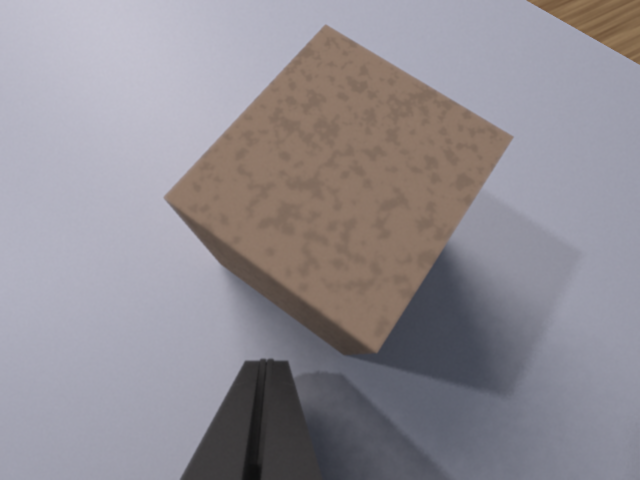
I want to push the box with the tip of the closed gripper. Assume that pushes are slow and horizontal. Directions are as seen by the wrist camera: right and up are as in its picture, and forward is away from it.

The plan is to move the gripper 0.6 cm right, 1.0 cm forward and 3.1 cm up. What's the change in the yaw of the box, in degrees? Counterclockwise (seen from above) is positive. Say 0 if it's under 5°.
-7

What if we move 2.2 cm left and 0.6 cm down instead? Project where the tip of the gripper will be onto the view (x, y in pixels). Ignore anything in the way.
[196, 393]

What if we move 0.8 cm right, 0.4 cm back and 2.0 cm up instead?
[293, 312]
